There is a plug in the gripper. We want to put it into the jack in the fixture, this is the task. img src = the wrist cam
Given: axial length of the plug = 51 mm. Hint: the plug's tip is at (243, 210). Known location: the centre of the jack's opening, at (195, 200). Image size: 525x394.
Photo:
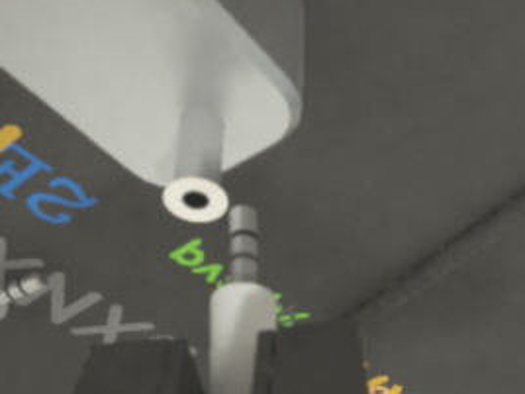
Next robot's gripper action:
Swing the plug's rear end 3 deg left and 4 deg closer to the camera, pivoting on its leading end. Move the plug 6.3 mm left. Then guide it straight in.
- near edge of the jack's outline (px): (196, 190)
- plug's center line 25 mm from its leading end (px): (243, 377)
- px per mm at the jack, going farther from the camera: 5.1
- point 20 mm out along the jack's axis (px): (185, 325)
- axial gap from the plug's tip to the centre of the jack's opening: 1.2 mm
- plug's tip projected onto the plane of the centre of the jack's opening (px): (244, 203)
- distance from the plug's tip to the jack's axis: 6.4 mm
